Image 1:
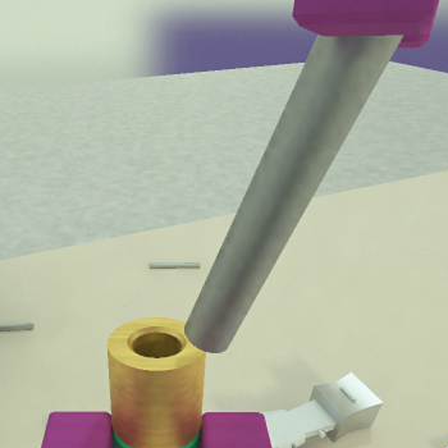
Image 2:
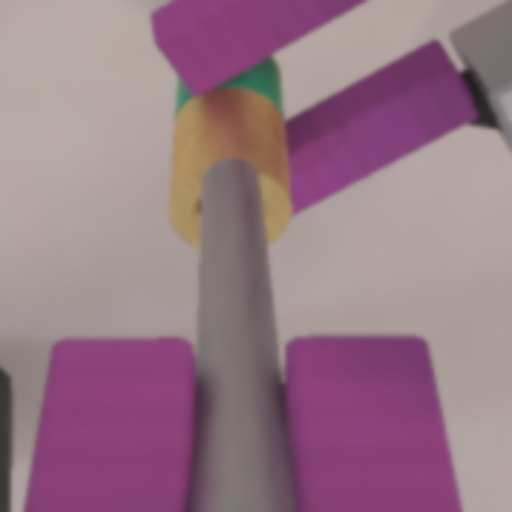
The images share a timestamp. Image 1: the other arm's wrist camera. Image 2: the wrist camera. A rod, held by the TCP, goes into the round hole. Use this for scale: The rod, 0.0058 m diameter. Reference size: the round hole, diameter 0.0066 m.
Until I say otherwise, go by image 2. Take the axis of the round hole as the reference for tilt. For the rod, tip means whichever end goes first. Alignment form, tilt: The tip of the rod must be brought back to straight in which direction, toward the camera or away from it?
The tip must be brought back 20° toward the camera.
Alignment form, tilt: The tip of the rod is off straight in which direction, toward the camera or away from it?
The tip is off straight by 20° away from the camera.
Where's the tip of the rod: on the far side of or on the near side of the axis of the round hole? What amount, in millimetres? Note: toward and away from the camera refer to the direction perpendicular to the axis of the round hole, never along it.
Near side, 6.9 mm
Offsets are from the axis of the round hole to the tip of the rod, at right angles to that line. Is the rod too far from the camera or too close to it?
Too close to the camera, by 6.9 mm.
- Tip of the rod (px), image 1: [205, 337]
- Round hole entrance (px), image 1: [156, 341]
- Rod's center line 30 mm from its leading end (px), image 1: [339, 73]
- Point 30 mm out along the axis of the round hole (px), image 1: [157, 86]
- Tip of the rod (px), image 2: [231, 183]
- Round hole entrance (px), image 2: [229, 213]
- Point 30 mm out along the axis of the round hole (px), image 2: [231, 476]
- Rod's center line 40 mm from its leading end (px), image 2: [241, 451]
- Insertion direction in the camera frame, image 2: [0.01, -0.61, 0.79]
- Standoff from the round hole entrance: 2.8 mm
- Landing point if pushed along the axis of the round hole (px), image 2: [231, 165]
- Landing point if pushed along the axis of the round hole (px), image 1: [204, 356]
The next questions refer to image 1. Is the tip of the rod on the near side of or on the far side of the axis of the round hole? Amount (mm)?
Near side, 3.1 mm
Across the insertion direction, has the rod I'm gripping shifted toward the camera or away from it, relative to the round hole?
It has shifted toward the camera.
